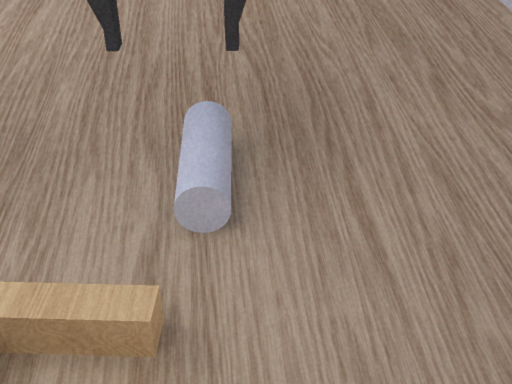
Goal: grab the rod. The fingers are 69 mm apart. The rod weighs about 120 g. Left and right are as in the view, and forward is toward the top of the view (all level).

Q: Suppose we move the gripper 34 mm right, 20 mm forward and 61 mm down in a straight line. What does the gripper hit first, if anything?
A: Nothing
